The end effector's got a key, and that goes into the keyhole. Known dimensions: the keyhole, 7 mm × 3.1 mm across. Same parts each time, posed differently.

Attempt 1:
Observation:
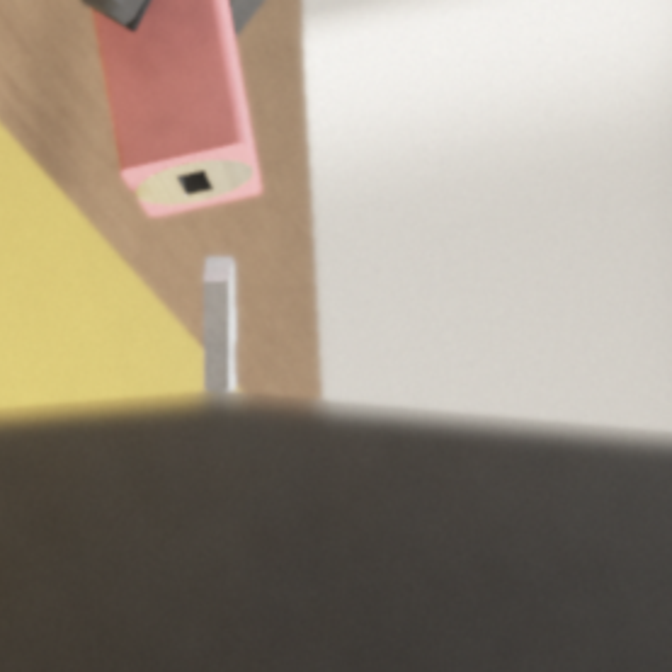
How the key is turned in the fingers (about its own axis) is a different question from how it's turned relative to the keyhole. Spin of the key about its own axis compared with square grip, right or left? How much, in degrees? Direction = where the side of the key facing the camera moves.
6.3° left

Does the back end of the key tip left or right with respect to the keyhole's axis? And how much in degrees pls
10.4° left

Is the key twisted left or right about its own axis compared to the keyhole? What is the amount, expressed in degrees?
1.5° right
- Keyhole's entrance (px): (195, 182)
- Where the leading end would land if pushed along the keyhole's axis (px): (205, 178)
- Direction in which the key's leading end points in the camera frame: [0.00, -1.00, 0.00]

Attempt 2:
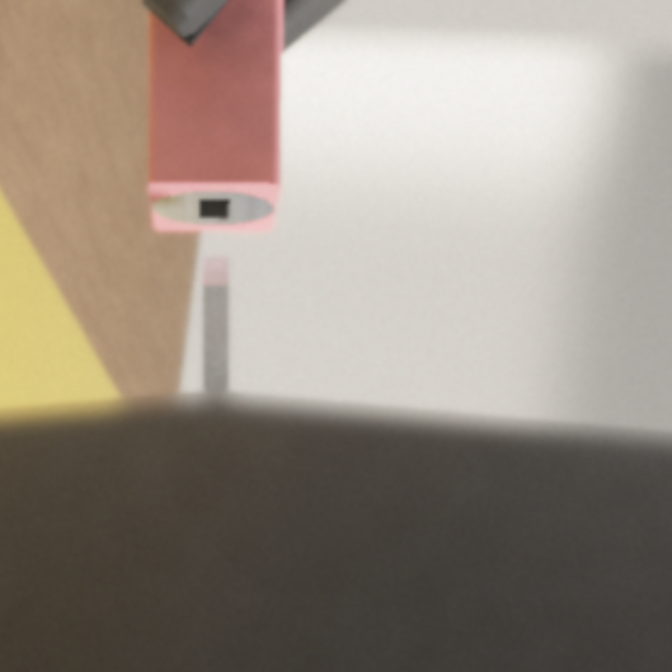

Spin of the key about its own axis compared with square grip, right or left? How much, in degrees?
0.0°

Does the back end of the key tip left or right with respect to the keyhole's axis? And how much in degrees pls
0.1° right

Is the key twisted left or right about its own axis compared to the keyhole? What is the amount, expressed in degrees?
0.7° left
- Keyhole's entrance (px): (214, 208)
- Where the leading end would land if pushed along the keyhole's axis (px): (216, 200)
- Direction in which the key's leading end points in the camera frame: [0.00, -0.99, -0.16]

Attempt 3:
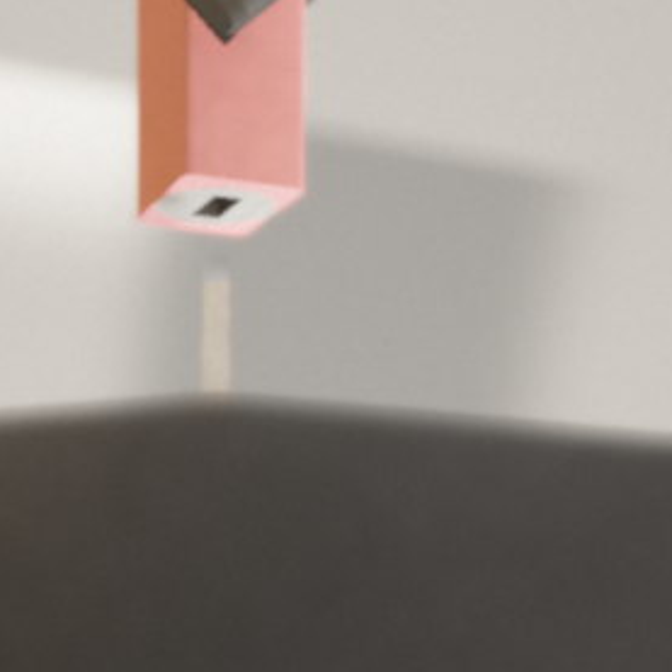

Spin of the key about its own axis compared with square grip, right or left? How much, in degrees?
0.0°

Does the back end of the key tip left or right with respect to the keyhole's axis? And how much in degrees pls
0.0°

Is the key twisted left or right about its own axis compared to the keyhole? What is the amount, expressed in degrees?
20.9° left
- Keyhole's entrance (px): (216, 206)
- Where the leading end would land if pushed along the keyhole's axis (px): (216, 207)
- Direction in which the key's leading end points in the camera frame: [0.00, -1.00, 0.00]

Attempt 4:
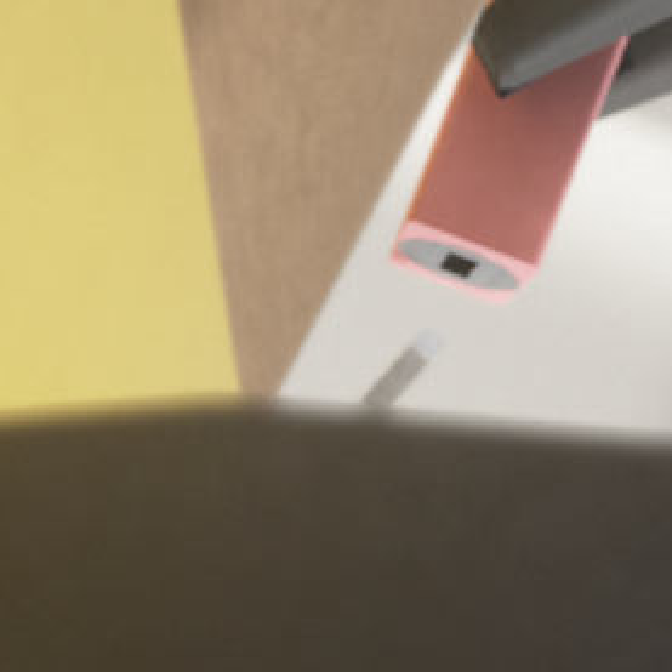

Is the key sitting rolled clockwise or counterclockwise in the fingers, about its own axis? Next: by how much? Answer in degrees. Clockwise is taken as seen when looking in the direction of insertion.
2.4° counterclockwise

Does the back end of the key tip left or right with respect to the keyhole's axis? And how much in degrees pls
20.9° left

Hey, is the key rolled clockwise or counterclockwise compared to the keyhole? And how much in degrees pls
1.3° clockwise
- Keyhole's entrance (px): (458, 265)
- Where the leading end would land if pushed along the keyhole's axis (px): (456, 278)
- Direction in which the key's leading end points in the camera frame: [0.66, -0.75, -0.08]

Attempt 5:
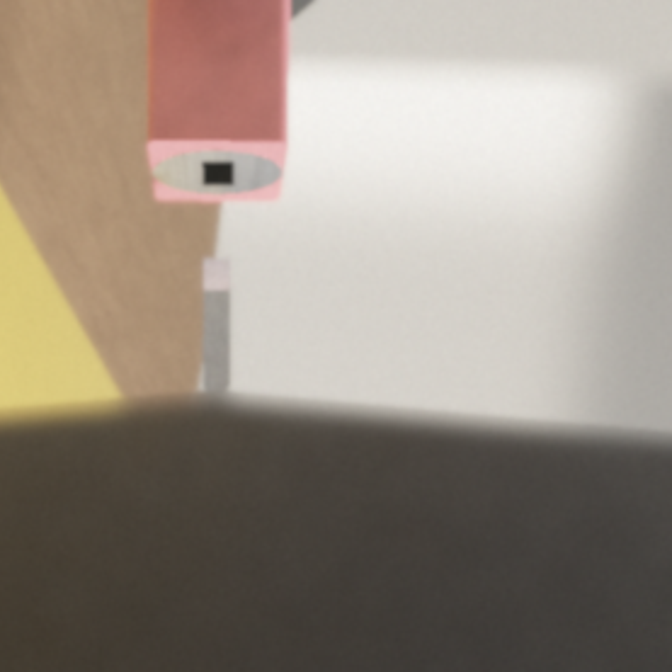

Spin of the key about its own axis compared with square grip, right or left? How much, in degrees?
0.0°

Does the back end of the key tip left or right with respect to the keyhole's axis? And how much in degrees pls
0.1° left

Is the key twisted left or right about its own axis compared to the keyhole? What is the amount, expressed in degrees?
0.0°
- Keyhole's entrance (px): (218, 173)
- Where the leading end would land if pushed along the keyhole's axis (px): (217, 179)
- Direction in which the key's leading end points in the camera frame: [0.01, -0.97, -0.23]

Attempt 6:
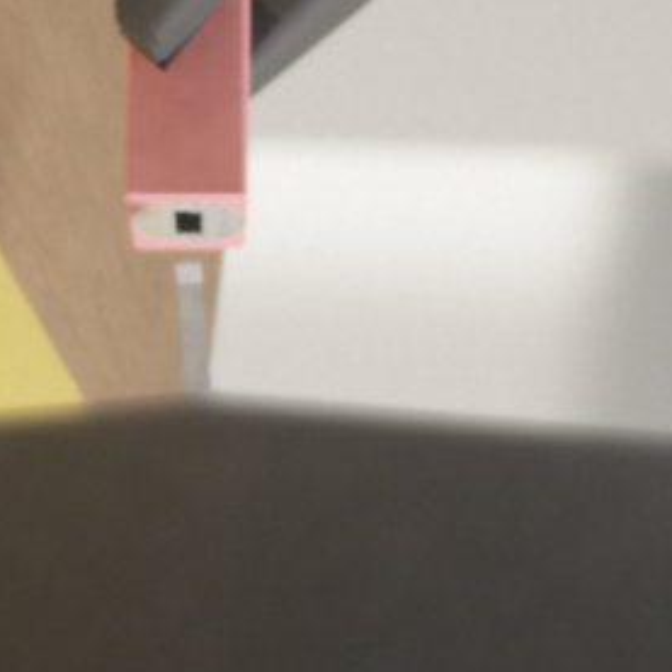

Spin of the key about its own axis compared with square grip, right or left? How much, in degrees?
0.1° left

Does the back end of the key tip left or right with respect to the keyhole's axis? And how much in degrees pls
4.8° right

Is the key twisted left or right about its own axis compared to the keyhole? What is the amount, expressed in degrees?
0.0°
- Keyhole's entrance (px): (188, 223)
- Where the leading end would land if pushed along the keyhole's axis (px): (188, 212)
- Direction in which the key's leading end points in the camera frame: [-0.08, -0.99, 0.10]

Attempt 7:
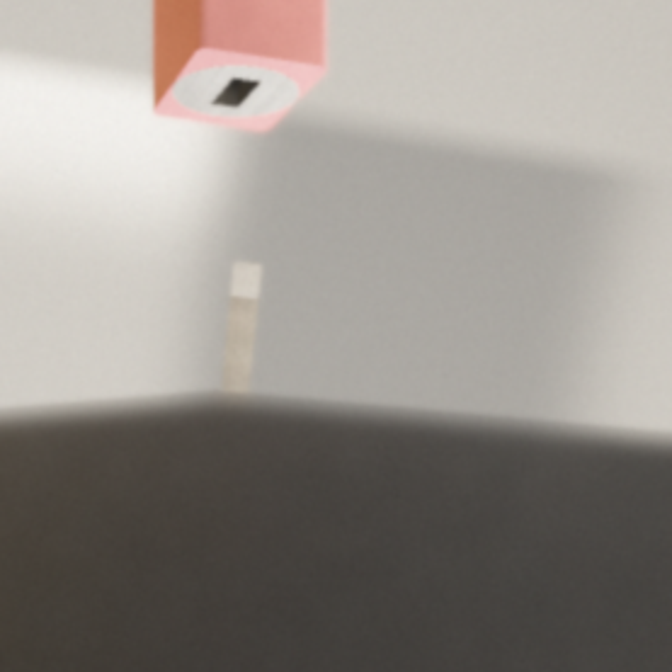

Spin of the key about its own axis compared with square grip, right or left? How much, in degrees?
0.8° left

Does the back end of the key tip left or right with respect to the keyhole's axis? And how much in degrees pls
5.7° left

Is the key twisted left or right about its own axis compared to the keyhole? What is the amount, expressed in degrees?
18.5° left
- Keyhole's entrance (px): (235, 92)
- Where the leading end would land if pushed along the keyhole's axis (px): (248, 80)
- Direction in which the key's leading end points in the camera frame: [0.10, -0.95, -0.30]
